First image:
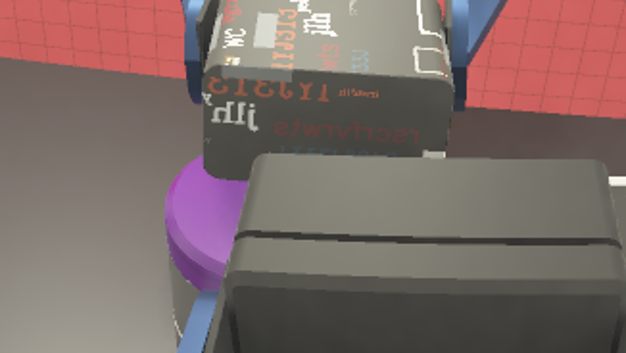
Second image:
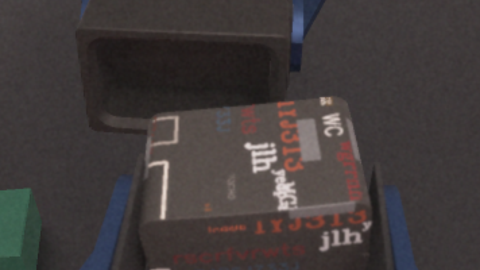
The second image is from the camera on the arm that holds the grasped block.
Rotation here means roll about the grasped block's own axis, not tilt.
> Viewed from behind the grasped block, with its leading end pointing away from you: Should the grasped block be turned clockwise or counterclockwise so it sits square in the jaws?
clockwise
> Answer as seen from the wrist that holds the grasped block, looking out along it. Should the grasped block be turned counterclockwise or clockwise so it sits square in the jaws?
clockwise
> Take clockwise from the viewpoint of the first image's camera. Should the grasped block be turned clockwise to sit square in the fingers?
no
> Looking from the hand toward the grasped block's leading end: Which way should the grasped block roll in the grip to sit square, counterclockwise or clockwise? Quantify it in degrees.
clockwise, 6.0°
